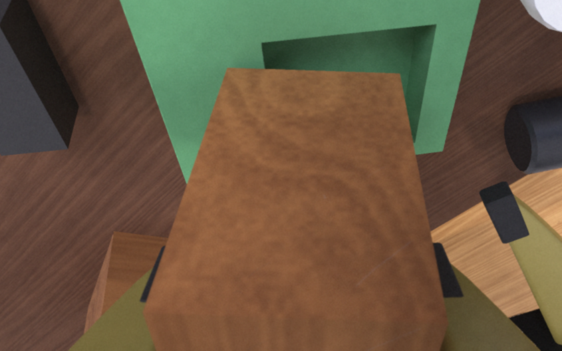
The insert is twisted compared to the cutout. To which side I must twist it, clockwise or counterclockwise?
Counterclockwise
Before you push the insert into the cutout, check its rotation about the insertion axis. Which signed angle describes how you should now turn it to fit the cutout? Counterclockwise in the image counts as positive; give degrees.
+3°
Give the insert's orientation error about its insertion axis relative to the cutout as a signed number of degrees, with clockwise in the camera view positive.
3°
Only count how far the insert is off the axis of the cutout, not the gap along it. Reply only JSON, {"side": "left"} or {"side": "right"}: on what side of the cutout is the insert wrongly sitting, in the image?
{"side": "left"}
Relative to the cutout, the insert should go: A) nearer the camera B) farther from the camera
A
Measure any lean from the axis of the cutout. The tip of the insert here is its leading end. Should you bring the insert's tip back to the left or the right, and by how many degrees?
The left, 8°
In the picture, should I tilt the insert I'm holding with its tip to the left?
Yes
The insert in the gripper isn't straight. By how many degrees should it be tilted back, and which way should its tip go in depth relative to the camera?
11°, tip toward the camera
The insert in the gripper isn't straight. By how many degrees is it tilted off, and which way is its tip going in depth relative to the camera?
11°, tip away from the camera
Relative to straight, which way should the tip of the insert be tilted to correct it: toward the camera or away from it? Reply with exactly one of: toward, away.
toward
